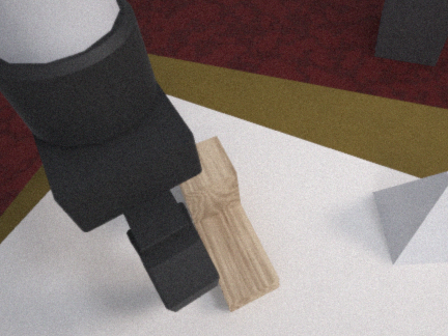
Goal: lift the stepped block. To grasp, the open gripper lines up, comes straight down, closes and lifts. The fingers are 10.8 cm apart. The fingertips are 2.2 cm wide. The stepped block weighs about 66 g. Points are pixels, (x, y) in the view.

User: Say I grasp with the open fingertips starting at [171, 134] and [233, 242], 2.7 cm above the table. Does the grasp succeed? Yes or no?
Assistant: Yes
